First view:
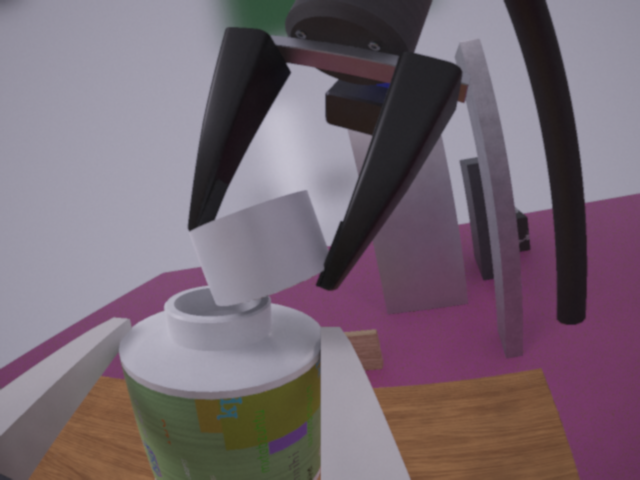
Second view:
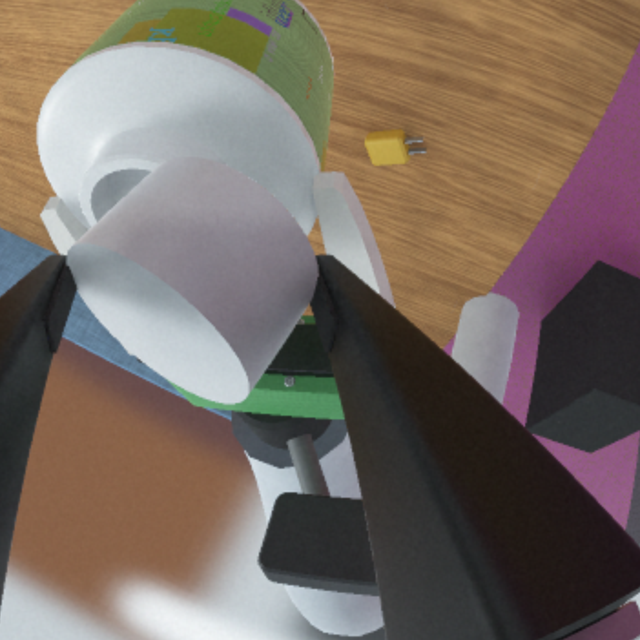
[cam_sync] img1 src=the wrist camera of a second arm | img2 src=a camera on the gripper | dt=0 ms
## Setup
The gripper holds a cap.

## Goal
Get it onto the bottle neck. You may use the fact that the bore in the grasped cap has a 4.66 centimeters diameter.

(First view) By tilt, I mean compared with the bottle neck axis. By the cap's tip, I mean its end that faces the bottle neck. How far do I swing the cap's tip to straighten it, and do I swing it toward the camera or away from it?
8.8°, away from the camera
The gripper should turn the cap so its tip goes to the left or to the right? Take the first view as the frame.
So the tip goes to the left.
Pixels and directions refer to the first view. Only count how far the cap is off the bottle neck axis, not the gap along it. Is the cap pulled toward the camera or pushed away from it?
pulled
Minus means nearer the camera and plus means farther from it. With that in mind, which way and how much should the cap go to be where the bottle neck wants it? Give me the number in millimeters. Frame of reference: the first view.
+5 mm
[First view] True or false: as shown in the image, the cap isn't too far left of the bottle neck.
True
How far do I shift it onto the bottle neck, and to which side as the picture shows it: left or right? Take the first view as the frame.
24 mm to the left
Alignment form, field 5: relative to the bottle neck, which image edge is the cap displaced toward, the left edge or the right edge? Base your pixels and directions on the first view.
Right edge
